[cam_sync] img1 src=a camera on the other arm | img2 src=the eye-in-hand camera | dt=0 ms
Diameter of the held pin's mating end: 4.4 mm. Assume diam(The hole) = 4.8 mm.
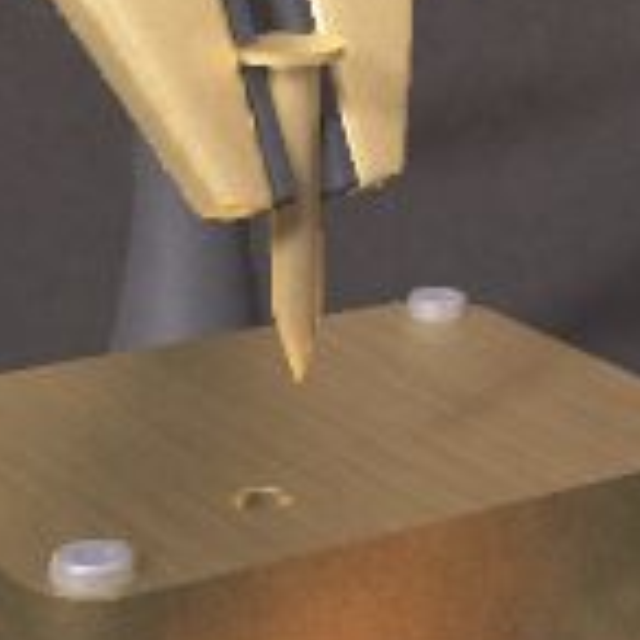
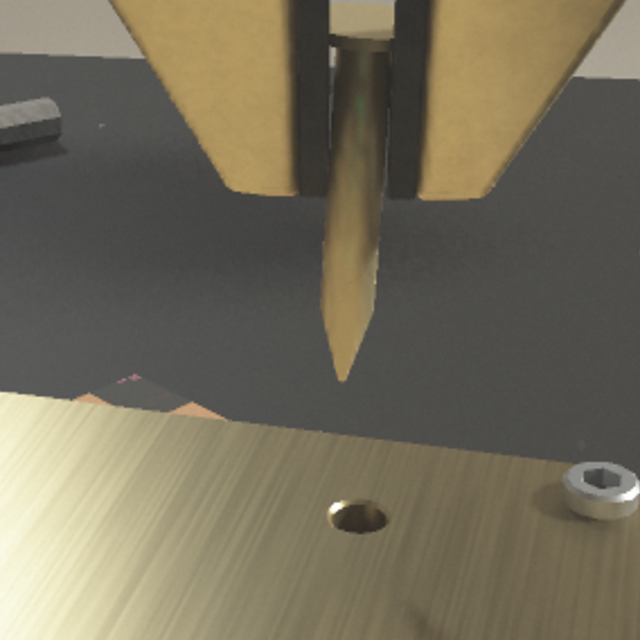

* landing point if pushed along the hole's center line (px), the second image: (338, 497)
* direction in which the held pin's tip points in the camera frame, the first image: [-0.01, 0.99, 0.16]
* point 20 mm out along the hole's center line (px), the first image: (263, 284)
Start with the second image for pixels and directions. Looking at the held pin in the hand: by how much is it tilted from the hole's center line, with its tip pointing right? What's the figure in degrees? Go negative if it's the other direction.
-2
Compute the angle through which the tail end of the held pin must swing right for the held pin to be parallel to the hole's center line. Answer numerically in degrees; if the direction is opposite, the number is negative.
-2
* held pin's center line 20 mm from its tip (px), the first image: (293, 163)
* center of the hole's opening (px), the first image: (260, 497)
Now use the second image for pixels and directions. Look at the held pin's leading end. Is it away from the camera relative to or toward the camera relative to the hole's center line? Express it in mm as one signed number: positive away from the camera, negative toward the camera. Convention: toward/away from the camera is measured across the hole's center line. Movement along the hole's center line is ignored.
3.0
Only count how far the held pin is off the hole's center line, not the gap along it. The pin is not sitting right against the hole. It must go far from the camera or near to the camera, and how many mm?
Near to the camera, by 3.0 mm.
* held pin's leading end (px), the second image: (341, 379)
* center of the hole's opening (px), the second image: (359, 516)
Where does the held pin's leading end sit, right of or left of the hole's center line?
left
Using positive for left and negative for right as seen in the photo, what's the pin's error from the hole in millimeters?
+1.8 mm
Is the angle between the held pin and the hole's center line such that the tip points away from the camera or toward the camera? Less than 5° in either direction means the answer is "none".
none
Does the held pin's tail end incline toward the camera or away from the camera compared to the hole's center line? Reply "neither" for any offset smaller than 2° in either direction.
neither
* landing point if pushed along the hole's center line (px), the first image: (297, 501)
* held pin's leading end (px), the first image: (299, 379)
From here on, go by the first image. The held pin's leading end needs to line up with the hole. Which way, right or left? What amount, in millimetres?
3.3 mm left
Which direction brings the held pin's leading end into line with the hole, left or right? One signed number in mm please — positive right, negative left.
-3.3
